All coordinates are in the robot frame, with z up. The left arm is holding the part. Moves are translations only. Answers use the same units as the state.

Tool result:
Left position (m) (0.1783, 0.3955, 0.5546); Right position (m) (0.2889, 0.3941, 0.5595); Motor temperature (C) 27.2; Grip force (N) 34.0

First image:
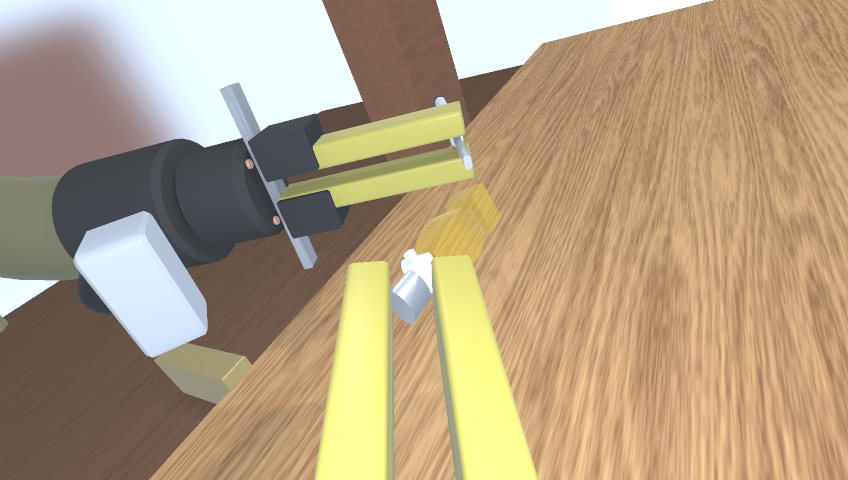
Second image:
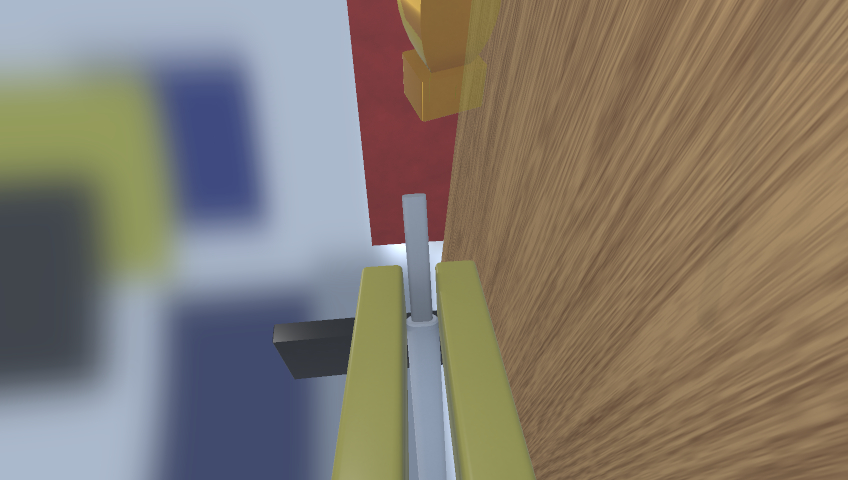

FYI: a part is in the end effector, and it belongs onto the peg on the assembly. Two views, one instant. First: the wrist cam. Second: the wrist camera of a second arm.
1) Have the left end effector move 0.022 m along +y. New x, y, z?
(0.1783, 0.4175, 0.5546)
